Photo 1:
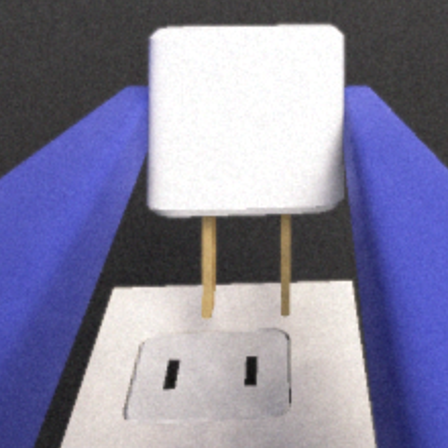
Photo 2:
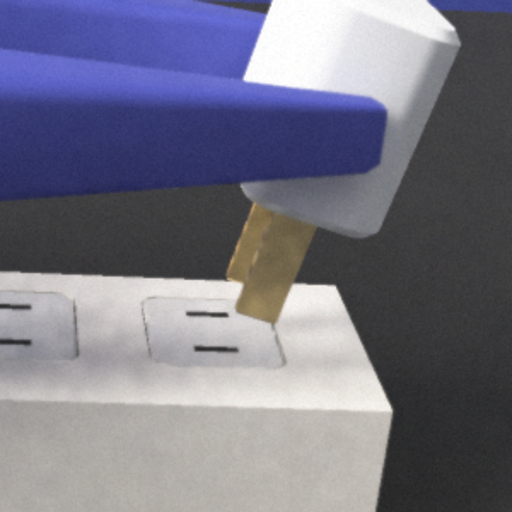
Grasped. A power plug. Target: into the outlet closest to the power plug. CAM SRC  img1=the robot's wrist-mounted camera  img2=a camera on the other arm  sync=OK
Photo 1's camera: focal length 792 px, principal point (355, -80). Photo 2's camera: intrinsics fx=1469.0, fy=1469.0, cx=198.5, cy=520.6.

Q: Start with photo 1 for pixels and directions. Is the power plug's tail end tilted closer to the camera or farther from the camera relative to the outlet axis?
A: Farther

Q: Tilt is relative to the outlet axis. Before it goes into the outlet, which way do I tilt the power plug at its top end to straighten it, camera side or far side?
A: Camera side

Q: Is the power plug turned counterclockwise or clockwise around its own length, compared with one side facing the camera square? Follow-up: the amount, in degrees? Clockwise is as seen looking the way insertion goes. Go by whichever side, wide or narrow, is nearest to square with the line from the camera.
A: 3 degrees clockwise

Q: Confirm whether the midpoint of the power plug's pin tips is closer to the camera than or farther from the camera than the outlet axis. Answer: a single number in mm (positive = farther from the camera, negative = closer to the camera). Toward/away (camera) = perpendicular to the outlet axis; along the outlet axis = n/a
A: 4.0

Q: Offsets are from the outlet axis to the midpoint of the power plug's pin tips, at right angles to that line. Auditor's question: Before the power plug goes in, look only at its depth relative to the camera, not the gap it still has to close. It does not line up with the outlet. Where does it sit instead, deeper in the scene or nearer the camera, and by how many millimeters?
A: Deeper in the scene, 4.0 mm

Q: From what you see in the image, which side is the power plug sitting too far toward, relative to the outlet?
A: The right

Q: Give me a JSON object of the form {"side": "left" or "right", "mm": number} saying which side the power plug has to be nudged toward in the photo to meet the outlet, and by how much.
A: {"side": "left", "mm": 5.7}
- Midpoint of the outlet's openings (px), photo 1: (211, 372)
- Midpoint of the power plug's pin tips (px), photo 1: (247, 311)
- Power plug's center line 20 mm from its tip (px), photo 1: (247, 187)
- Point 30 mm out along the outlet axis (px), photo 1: (211, 200)
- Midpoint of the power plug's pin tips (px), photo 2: (249, 300)
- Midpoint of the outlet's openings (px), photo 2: (211, 331)
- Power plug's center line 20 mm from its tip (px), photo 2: (300, 174)
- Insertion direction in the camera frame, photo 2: [-0.09, 0.85, 0.52]
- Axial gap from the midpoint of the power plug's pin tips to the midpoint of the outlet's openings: 7.6 mm
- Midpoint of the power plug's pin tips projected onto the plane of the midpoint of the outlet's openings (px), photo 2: (244, 347)
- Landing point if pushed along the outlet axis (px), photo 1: (247, 352)

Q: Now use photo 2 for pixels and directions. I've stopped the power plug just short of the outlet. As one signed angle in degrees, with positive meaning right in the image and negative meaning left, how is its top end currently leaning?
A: 15°

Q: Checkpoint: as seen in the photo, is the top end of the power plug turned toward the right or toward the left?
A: right
